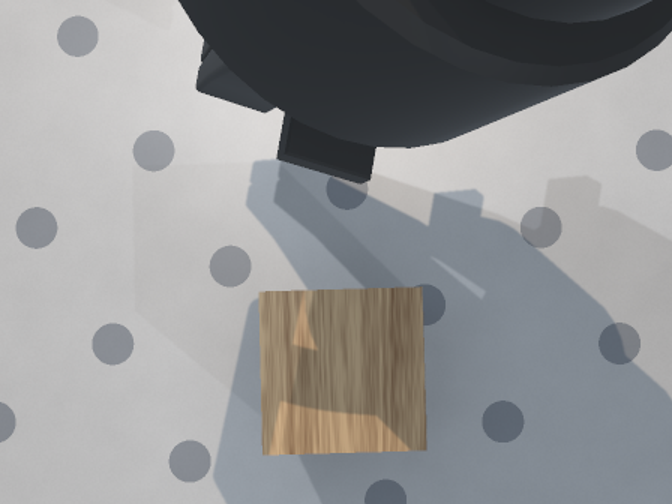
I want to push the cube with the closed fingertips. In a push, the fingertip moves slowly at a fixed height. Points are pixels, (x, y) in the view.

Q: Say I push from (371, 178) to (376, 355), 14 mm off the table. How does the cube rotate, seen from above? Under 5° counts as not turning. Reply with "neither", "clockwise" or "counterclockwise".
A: clockwise
